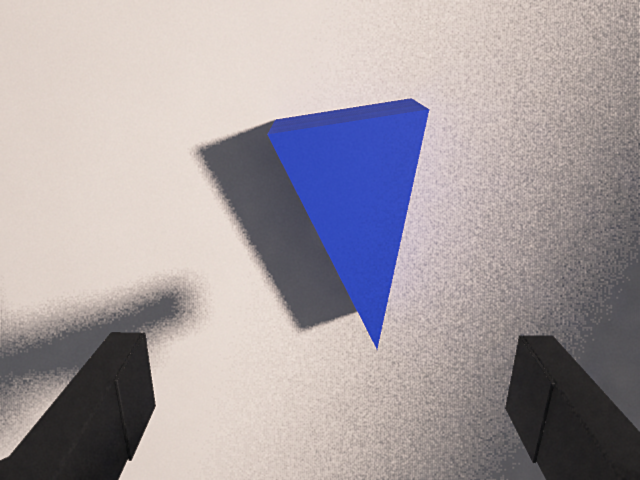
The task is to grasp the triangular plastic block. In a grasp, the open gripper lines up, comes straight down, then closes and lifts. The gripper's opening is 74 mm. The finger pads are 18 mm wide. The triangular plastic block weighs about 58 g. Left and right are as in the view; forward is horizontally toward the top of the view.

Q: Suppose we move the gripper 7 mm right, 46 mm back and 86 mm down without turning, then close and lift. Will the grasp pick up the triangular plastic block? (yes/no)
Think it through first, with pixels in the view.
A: Open fingertips: (250, 332) and (433, 333)
Their height above the table: 13 mm
Way in: clear.
The fingers overlap it by 18 mm from their tips.
Width at the pads: 2 mm
Once gripped, the pads press on it about 15° from head-on.
Weight: about 58 g
Center of mass: (355, 194), 53 mm horizontally from the middle of where it's gripped
The pads can hold that.
Answer: yes

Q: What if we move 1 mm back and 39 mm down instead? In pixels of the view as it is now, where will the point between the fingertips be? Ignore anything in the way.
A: (328, 285)

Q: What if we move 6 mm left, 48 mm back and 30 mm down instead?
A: (308, 441)

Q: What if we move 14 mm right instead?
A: (402, 371)
